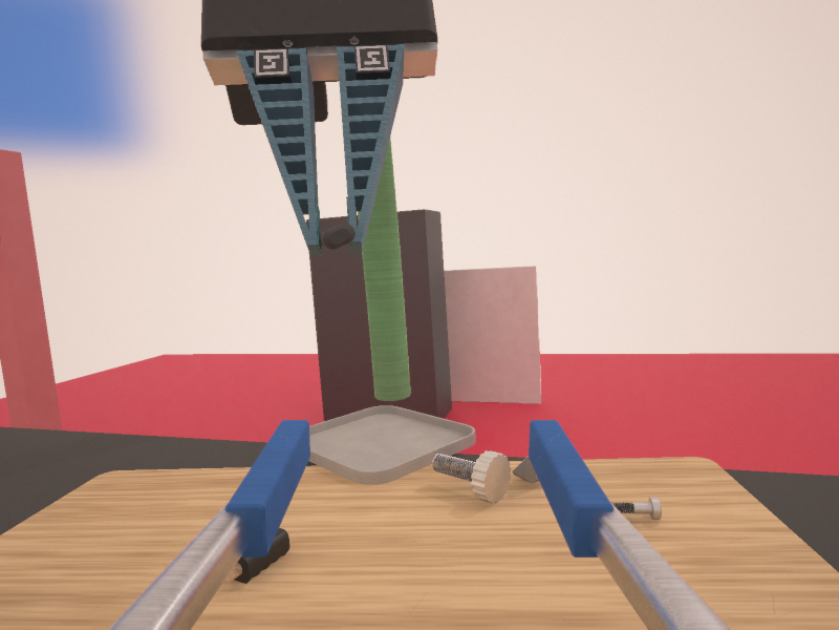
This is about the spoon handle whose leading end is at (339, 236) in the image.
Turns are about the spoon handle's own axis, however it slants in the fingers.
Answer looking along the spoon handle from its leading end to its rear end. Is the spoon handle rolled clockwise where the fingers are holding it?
No
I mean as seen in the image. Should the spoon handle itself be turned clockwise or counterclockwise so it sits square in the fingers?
Clockwise
